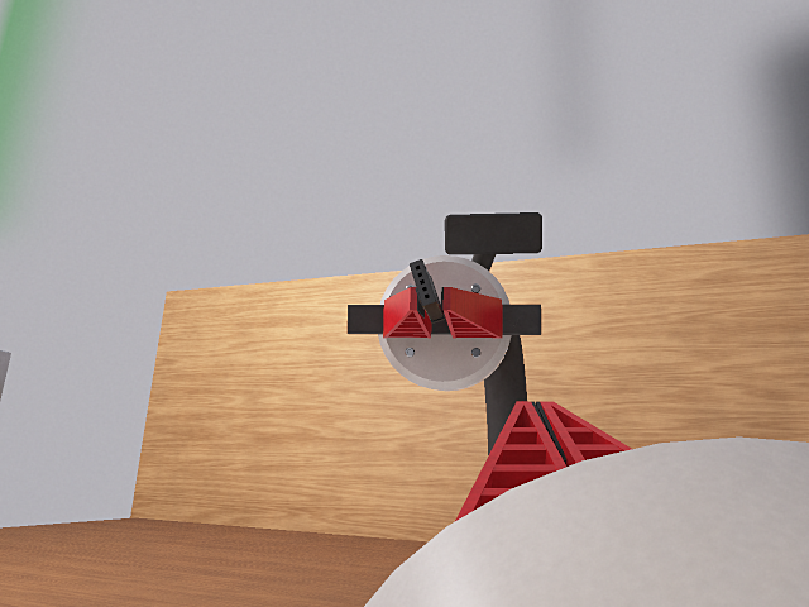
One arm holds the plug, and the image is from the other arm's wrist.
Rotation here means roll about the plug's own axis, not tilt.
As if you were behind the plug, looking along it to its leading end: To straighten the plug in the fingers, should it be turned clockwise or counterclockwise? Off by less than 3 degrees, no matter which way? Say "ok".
Counterclockwise
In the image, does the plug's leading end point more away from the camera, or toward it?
Toward
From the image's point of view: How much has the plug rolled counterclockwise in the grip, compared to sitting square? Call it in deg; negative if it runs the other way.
19
